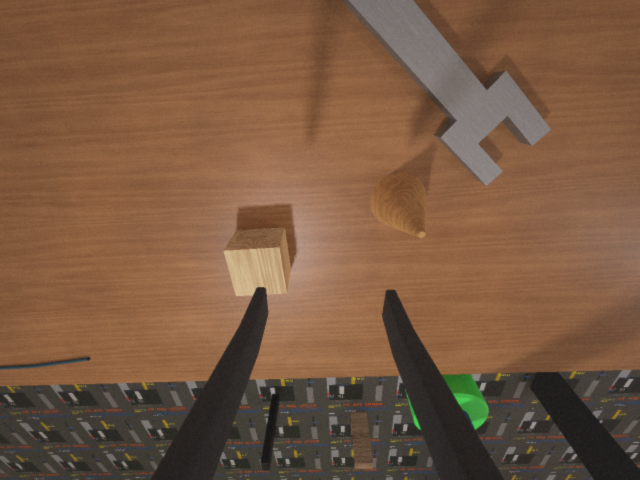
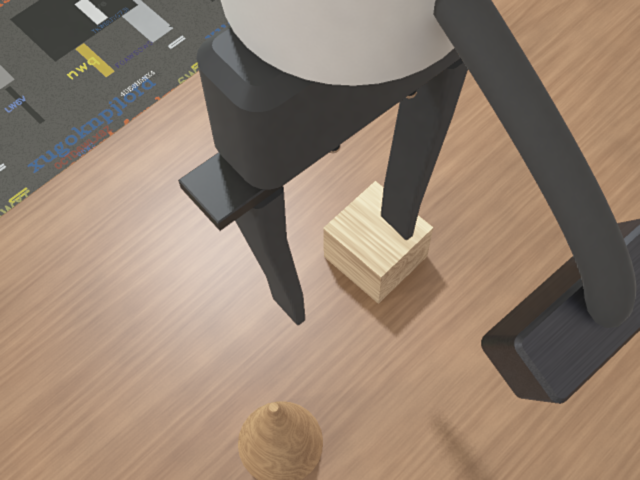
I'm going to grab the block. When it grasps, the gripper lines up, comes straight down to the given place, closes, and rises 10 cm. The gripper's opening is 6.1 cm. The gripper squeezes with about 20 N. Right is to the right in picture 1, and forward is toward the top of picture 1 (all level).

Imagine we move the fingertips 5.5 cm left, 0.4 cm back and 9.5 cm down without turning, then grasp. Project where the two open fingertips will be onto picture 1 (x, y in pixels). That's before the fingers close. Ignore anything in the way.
[222, 229] and [295, 231]

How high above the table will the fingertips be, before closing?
1.1 cm

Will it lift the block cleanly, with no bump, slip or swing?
Yes
